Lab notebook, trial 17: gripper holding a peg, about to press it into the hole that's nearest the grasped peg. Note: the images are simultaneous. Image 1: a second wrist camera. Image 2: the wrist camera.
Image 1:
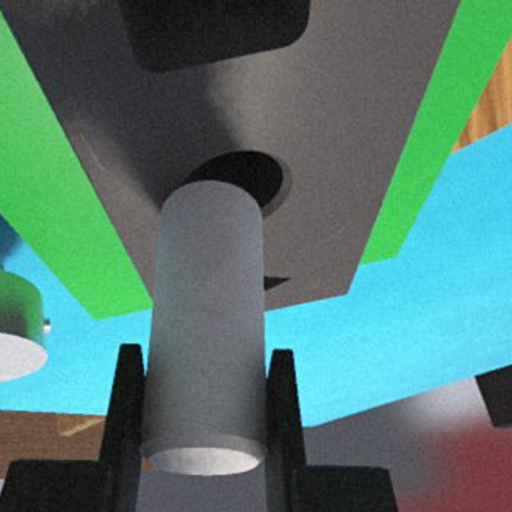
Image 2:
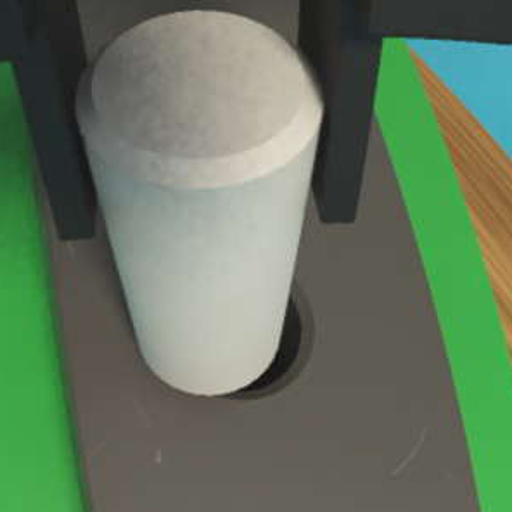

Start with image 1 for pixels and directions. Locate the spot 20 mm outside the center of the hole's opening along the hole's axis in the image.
(251, 262)
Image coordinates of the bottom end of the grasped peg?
(211, 214)
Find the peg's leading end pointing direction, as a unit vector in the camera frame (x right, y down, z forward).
[0.01, -0.89, 0.45]
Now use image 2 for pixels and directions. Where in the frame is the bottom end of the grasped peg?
(208, 331)
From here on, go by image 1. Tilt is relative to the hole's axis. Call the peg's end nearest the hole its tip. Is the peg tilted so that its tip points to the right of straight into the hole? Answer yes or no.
yes
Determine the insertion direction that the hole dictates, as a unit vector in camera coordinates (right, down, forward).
[-0.20, -0.93, 0.32]
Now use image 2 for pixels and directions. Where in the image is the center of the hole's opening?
(238, 321)
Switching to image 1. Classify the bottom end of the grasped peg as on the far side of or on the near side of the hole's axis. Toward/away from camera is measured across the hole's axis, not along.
far side
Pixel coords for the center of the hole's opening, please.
(235, 194)
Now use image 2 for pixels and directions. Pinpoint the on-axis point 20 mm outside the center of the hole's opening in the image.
(269, 282)
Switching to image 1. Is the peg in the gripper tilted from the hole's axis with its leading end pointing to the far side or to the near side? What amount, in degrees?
9.2° to the far side
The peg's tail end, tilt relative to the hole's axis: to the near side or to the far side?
near side
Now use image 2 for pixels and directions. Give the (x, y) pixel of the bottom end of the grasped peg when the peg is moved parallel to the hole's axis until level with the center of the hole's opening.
(205, 335)
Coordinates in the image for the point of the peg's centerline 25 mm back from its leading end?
(206, 263)
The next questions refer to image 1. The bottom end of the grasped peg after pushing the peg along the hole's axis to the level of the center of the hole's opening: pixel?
(209, 205)
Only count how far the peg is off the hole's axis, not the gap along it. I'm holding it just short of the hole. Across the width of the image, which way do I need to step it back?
To the right.
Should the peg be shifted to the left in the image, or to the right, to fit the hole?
It should be shifted to the right.
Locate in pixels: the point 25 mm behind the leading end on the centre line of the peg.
(209, 295)
